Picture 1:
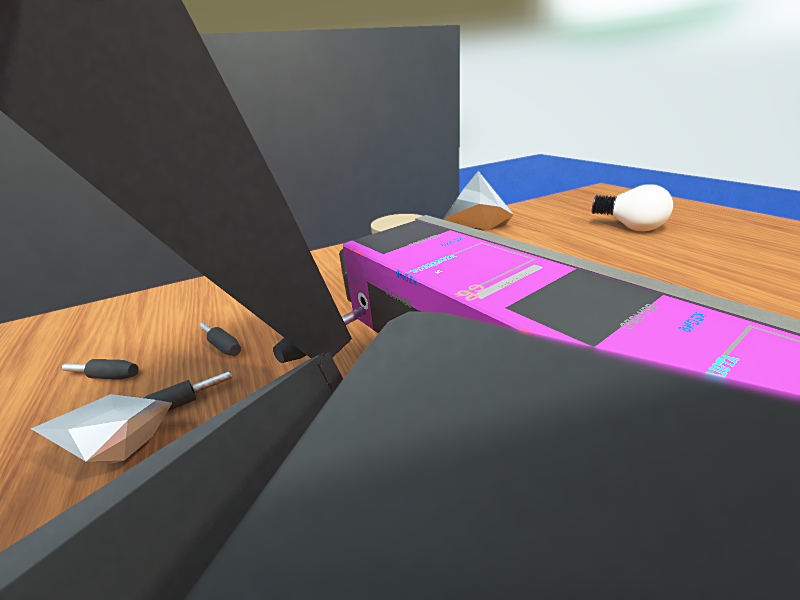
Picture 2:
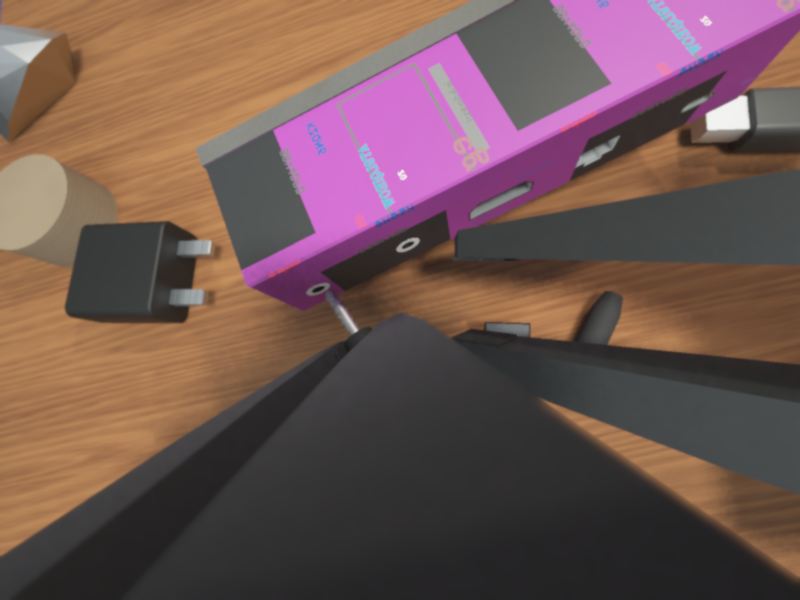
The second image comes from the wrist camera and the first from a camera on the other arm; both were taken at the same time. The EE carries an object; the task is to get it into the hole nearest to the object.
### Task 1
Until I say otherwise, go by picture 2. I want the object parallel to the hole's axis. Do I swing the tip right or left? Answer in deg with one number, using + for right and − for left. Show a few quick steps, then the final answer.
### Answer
Tip at (329, 292)
10 mm back along its center line: (344, 316)
If it were straight, that would be at (340, 320)
The difference has a component of 5.5 px right
At about 3.19 px/mm, that's 5.5 / 3.19 = 1.7 mm
Its rear end leans asin(1.7 / 10) = 10° that way, so its tip points left
Final answer: +10
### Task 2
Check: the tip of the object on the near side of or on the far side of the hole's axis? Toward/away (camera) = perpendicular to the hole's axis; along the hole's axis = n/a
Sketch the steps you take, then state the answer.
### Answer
Picture 2: tip at (329, 292), hole at (318, 289)
Picture 1: tip at (363, 310), hole at (363, 301)
Let g be the gap along the axis, d the offset away from picture 2's camera, and s the offset to the right in picture 2
s ≈ 2.7 mm
In picture 2 it looks 2.3 mm out along the axis: 0.93 g + 0.37 d = 2.3
In picture 1 it looks 3.8 mm across the axis (down is positive): 0.7 d + 0.72 s = 3.8
Solving: g = 1.4 mm, d = 2.7 mm
Final answer: far side
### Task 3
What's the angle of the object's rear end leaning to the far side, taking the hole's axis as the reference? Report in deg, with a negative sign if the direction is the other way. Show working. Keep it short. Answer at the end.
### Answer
If it were straight, the object would be seen about 70° from end-on
It's seen about 64° from end-on
Its rear end leans 70 - 64 = 6° to the near side, so its tip points to the far side
Final answer: -6
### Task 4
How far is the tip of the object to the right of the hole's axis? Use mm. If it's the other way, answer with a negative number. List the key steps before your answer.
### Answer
Tip at (329, 292), hole at (318, 289)
Gap along the axis ≈ 1.5 mm
Pushed straight in, it lands at (327, 288)
Its miss has a component of 8.6 px right
Scale that way ≈ 3.15 px/mm
Offset = 8.6 / 3.15 = 2.7 mm
Final answer: +2.7
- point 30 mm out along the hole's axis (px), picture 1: (299, 327)
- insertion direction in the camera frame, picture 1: [0.79, -0.35, 0.50]
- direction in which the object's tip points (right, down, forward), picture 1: [0.66, -0.36, 0.65]
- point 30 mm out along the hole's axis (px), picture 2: (353, 376)
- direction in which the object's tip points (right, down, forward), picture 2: [-0.56, -0.76, 0.33]
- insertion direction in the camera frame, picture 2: [-0.40, -0.88, 0.27]
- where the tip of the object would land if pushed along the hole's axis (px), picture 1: (366, 309)
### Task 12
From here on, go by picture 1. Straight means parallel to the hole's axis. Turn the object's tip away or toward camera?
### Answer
toward
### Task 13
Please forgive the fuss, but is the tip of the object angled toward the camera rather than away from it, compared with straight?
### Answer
No
